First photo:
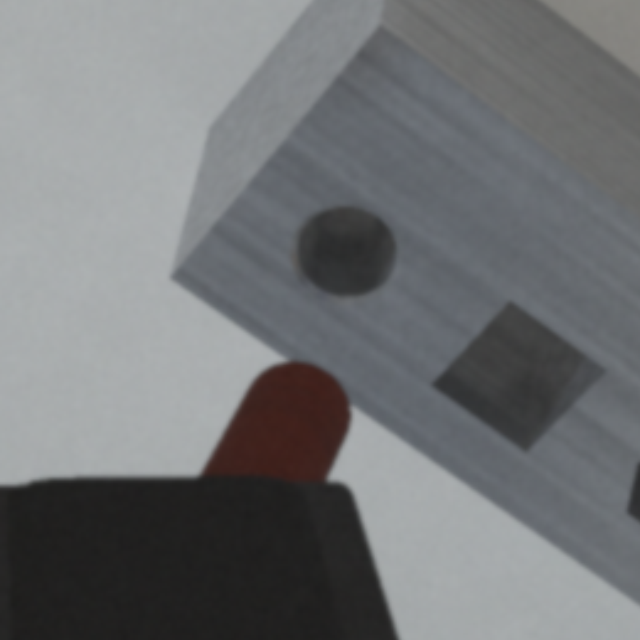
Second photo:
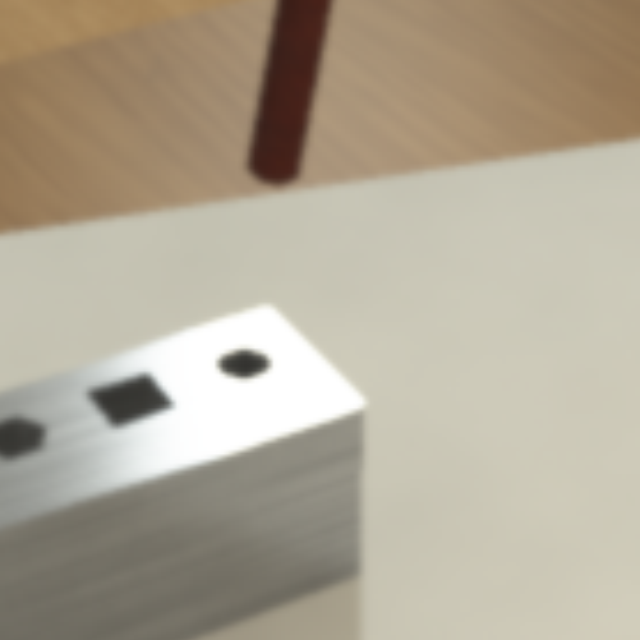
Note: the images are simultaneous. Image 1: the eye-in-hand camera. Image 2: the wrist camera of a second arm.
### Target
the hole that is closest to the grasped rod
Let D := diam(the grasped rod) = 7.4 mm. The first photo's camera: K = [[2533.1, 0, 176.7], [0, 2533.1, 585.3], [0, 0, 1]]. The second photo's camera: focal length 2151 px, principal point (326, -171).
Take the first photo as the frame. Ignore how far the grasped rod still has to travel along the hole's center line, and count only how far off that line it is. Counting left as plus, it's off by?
2 mm

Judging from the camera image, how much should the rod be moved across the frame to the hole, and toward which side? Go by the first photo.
2 mm toward the right

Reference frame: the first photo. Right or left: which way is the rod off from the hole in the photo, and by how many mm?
Left, 2 mm

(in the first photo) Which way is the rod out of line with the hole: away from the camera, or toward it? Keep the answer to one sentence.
It is out of line toward the camera.

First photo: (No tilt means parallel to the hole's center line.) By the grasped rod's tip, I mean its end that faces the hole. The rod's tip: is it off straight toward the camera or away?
Away, by 7°.

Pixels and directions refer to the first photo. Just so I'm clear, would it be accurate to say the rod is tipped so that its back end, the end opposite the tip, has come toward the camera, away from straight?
Yes

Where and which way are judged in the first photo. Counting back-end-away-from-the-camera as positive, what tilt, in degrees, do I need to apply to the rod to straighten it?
7 degrees

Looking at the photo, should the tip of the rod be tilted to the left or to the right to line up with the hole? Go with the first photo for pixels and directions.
To the left.

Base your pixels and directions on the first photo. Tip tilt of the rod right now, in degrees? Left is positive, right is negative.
-7°
